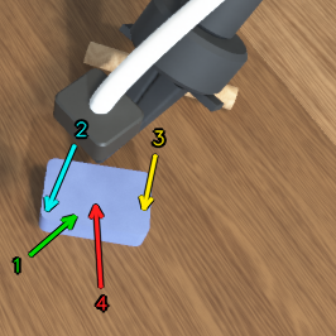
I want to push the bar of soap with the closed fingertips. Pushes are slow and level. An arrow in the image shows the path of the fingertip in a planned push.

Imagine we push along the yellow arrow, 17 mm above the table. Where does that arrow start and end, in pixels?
From (155, 155) to (144, 208)

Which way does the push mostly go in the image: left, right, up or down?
down

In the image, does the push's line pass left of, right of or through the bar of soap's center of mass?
Right of it

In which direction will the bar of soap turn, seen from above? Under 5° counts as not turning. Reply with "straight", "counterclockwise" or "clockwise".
clockwise
